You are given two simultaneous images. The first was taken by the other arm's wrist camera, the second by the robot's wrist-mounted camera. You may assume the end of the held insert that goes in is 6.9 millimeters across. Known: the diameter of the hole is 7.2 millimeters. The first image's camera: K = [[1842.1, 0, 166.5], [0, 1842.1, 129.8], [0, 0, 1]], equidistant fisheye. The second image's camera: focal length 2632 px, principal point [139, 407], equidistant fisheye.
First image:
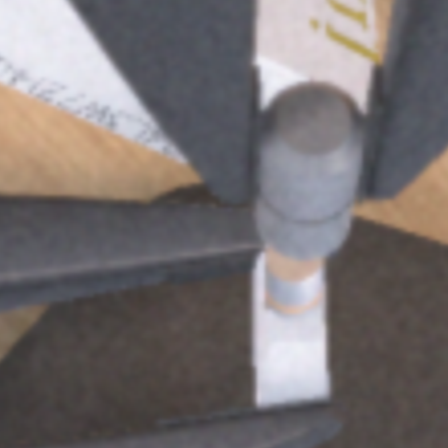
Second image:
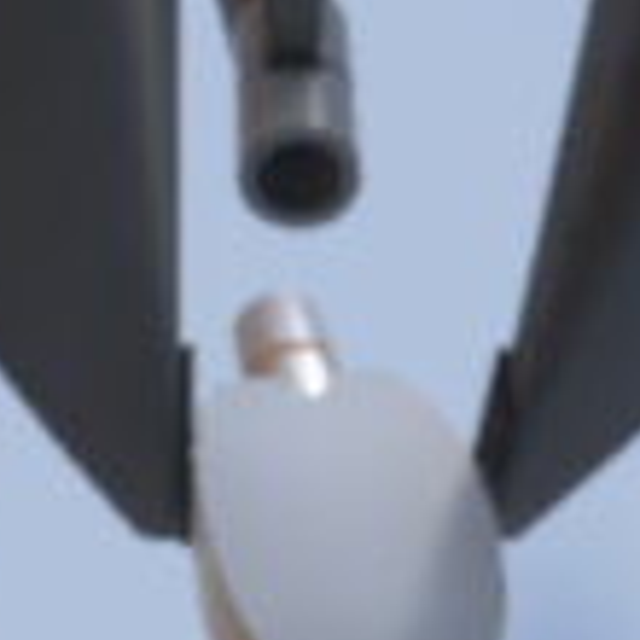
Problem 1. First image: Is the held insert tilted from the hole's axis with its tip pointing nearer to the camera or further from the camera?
Further
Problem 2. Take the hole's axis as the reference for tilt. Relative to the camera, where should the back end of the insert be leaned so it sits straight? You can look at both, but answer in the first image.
Away from the camera
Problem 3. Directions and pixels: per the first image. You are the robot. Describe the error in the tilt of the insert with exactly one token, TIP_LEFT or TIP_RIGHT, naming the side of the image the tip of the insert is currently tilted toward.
TIP_LEFT
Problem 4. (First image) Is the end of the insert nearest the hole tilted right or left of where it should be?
left
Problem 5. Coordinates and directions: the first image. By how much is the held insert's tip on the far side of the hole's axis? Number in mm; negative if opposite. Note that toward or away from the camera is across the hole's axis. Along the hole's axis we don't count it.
2.2
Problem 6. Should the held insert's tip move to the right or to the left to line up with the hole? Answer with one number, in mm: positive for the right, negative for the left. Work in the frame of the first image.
0.4
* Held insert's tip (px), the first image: [294, 257]
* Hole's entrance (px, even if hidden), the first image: [303, 215]
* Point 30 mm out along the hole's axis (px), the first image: [292, 305]
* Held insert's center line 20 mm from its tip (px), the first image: [290, 335]
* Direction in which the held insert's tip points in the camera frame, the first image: [-0.04, -0.54, -0.84]
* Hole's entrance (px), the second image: [299, 178]
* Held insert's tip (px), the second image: [276, 326]
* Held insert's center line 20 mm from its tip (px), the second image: [329, 507]
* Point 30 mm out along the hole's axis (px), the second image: [312, 419]
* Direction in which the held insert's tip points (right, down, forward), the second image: [-0.14, -0.63, 0.76]
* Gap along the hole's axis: 19.4 mm
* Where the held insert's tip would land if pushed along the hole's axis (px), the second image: [271, 177]
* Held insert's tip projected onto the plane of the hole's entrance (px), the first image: [301, 195]
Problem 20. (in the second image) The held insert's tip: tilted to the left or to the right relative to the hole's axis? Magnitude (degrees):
9 deg left
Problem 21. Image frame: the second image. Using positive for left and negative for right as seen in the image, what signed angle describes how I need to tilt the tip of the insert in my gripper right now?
-9°
